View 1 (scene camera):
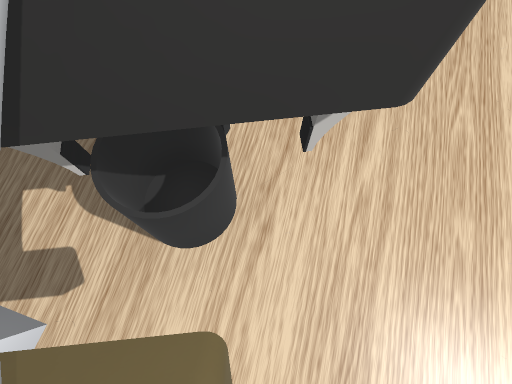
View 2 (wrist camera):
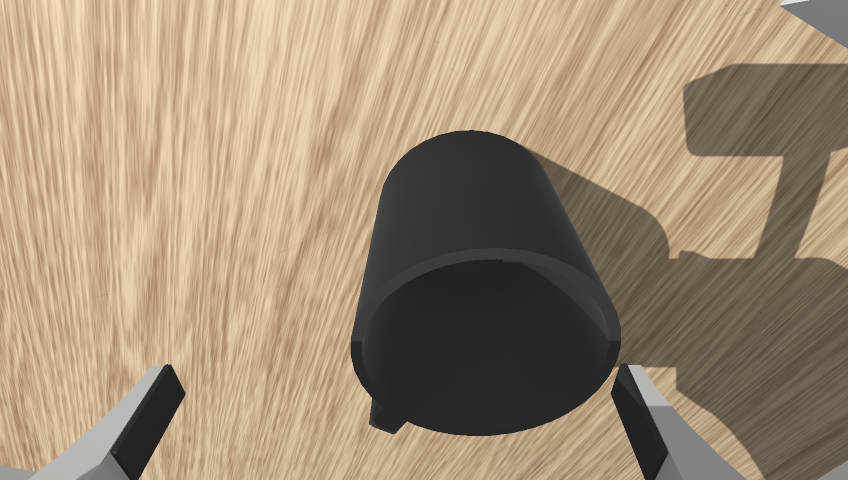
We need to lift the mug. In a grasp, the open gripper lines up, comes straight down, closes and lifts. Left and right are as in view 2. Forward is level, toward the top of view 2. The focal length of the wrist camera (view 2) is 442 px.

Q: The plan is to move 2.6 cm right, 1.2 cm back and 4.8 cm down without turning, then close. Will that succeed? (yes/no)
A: yes
